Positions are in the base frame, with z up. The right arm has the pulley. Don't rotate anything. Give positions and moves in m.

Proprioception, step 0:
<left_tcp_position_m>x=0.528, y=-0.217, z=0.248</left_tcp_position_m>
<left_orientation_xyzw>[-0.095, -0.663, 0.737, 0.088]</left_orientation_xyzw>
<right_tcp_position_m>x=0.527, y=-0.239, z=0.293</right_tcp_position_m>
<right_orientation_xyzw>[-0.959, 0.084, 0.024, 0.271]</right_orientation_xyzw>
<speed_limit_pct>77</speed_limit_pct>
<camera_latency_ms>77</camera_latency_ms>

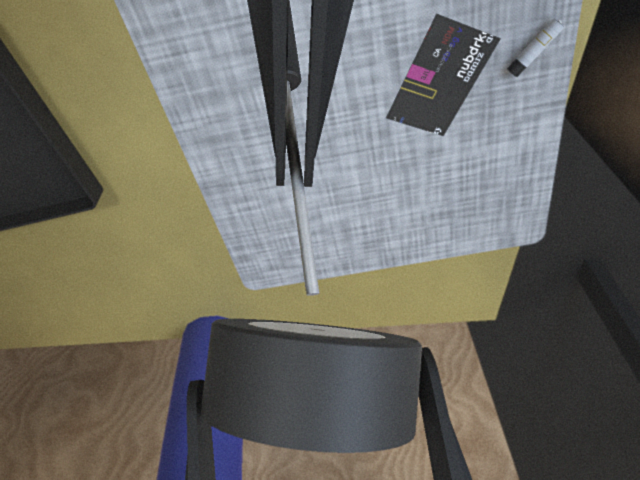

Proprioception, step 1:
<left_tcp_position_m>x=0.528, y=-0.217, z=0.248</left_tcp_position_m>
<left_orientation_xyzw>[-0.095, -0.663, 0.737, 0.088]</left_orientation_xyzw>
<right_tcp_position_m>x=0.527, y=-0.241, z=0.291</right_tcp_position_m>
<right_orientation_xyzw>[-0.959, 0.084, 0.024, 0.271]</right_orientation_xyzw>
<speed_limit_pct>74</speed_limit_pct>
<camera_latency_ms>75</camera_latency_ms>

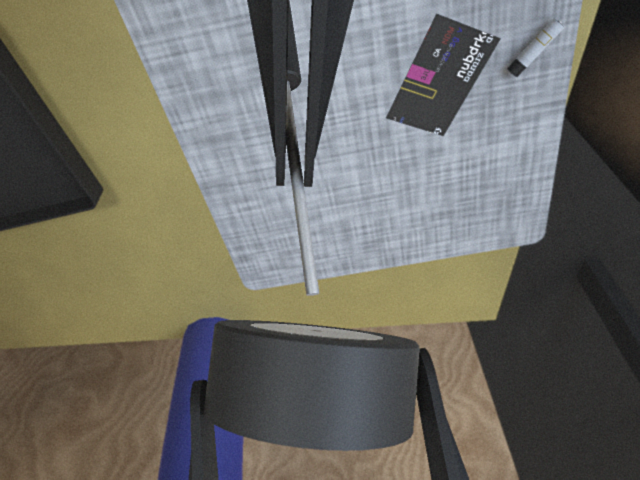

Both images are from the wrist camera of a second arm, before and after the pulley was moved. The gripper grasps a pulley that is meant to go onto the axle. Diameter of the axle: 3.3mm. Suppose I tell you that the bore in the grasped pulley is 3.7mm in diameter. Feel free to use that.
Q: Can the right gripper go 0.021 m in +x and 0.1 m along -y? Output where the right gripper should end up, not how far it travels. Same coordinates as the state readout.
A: x=0.548, y=-0.341, z=0.291
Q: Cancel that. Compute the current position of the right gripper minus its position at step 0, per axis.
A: x=0.000, y=-0.002, z=-0.002
